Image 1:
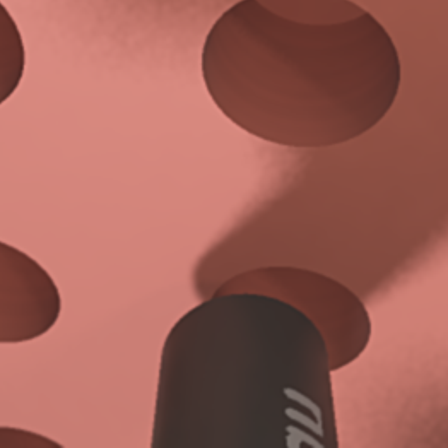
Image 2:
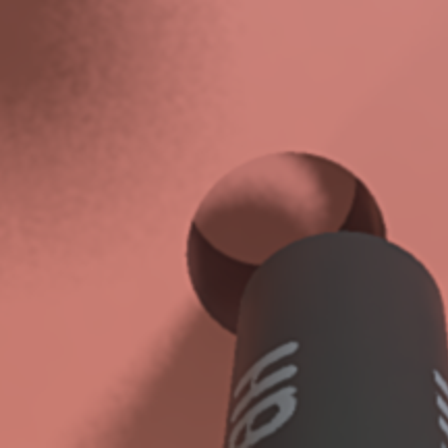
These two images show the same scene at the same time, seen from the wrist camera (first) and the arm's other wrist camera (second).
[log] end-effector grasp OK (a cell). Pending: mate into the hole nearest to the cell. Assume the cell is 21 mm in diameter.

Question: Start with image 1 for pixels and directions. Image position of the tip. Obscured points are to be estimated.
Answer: (244, 362)

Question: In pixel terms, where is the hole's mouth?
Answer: (288, 323)

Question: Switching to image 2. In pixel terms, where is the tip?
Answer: (342, 316)

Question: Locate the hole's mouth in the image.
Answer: (288, 250)

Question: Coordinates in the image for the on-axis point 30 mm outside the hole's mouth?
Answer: (318, 371)

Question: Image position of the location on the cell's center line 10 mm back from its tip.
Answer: (342, 383)

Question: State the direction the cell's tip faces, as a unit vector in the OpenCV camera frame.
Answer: [0.00, -0.36, 0.93]

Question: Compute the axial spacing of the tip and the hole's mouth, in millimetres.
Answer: 10

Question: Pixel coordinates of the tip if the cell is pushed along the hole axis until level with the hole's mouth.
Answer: (330, 281)

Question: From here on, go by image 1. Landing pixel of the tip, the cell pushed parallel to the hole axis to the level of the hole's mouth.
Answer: (254, 301)

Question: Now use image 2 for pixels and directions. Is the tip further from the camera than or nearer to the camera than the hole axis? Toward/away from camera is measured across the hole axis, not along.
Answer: further

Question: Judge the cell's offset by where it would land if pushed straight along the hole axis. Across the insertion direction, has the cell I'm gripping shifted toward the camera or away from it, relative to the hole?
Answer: It has shifted away from the camera.

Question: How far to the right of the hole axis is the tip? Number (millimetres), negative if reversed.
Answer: 4

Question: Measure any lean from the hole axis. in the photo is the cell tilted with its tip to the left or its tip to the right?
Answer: right

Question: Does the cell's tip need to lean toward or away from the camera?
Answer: It needs to lean away from the camera.

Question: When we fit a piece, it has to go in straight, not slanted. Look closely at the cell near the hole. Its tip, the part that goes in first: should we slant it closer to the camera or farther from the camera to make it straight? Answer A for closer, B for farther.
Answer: B

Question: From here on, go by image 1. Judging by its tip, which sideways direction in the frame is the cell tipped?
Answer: Left

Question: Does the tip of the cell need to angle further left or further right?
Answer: Further right
